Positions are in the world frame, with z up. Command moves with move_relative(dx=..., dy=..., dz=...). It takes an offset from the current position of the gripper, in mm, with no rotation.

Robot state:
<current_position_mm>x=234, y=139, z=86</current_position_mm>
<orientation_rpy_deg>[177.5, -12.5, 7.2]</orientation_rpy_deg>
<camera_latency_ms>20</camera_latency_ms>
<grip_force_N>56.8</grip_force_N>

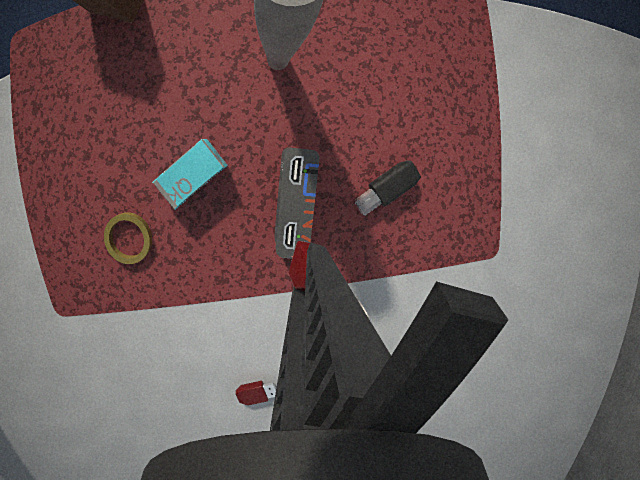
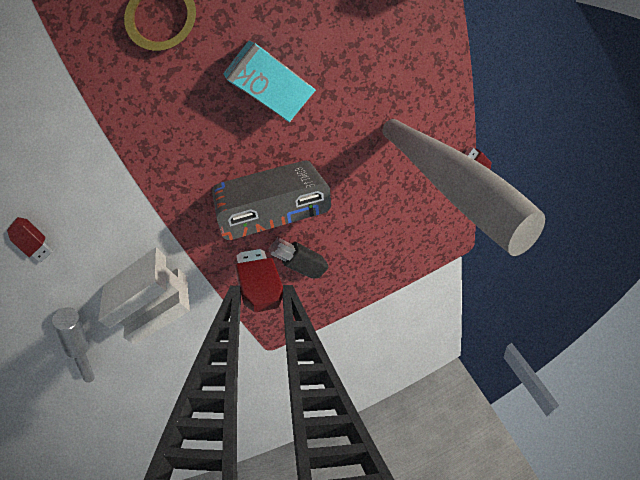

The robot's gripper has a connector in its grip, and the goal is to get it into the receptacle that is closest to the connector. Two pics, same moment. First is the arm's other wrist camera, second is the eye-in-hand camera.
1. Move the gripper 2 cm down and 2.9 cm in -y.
move_relative(dx=0, dy=-29, dz=-20)
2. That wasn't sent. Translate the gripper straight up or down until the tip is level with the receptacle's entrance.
move_relative(dx=0, dy=0, dz=-29)
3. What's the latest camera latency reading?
20 ms
